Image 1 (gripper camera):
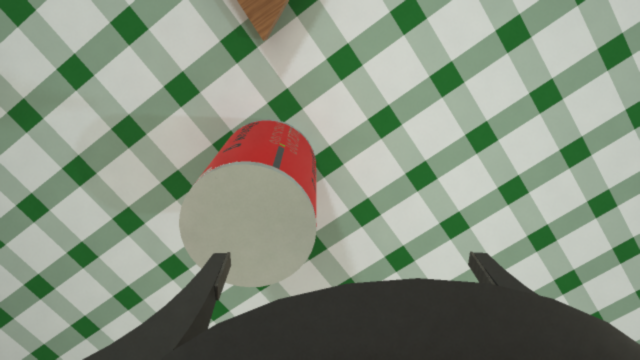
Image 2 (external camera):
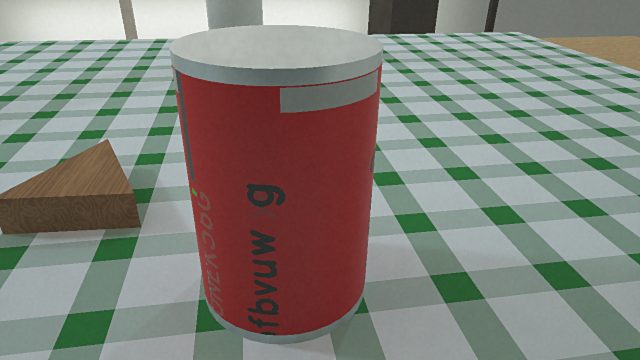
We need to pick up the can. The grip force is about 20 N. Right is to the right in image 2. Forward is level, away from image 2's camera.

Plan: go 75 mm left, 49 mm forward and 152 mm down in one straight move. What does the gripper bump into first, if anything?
Nothing
